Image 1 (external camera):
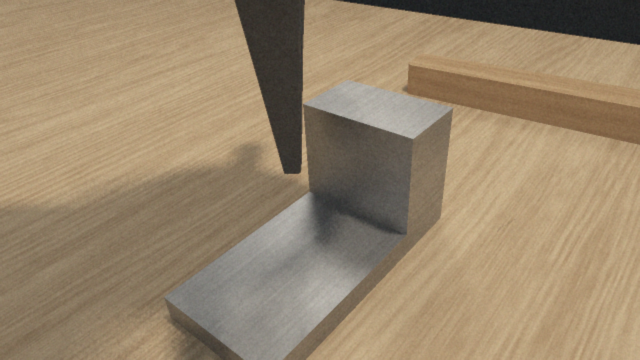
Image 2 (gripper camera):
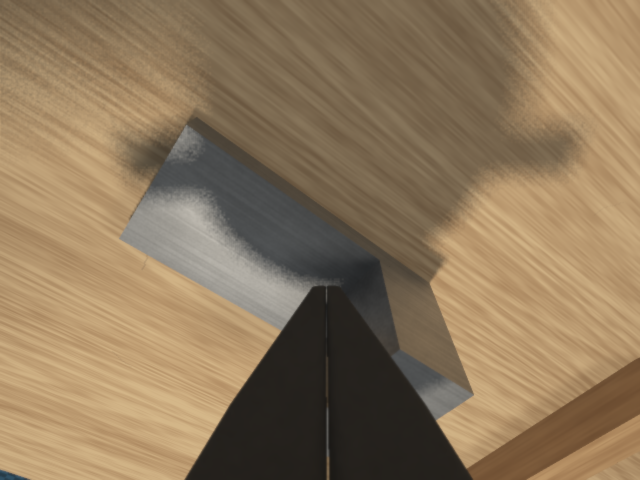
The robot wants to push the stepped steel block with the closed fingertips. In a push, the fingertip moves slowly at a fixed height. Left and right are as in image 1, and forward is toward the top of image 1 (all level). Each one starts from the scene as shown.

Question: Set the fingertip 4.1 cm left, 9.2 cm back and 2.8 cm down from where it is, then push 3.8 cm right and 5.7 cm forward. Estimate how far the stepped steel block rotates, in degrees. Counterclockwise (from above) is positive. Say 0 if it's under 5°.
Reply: 0

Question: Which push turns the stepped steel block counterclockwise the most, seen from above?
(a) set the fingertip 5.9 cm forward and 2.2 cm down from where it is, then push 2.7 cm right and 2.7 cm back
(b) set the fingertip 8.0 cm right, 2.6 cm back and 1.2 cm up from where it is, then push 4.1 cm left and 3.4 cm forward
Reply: (b)
